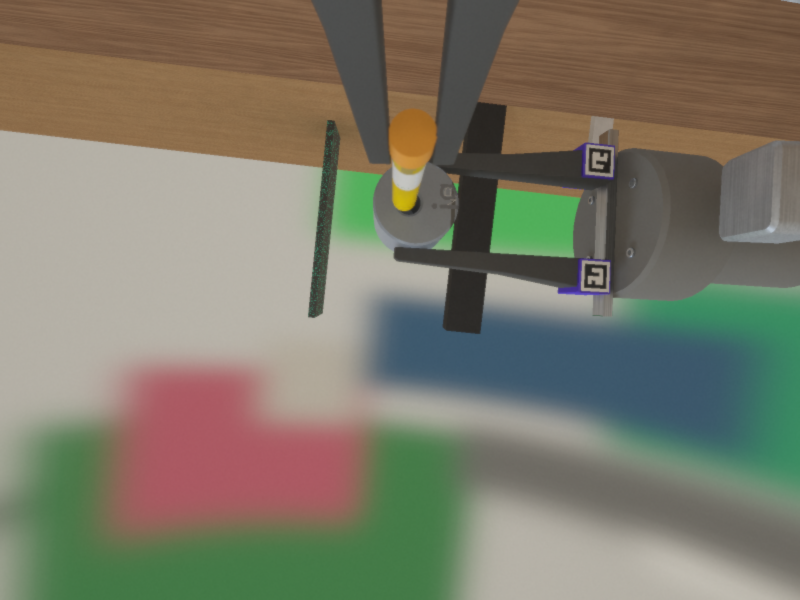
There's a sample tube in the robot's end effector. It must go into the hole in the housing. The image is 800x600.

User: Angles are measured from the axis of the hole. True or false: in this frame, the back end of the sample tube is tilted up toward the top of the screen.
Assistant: False
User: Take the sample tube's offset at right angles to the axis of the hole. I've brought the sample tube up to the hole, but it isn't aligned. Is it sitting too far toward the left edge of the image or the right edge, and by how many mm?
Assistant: The left edge, 3 mm
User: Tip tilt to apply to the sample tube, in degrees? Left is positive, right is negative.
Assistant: +2°
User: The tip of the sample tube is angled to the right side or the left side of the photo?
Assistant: It is angled to the right side.
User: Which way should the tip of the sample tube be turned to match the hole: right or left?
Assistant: Left
